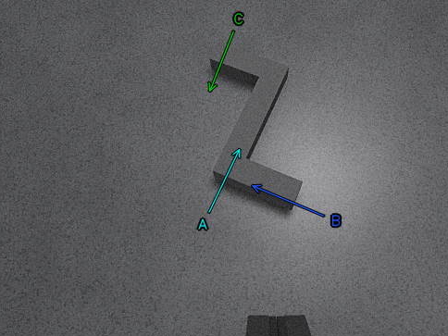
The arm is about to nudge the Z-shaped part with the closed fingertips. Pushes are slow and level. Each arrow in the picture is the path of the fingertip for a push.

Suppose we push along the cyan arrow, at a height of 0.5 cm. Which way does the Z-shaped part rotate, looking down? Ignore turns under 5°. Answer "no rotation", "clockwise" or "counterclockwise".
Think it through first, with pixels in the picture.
The push goes from (209, 212) to (239, 149).
In the picture, it goes mostly up.
The center of mass is at (252, 120).
The push's line passes through the center of mass.
Pushing up, through the center of mass, slides it with almost no turn.
Answer: no rotation
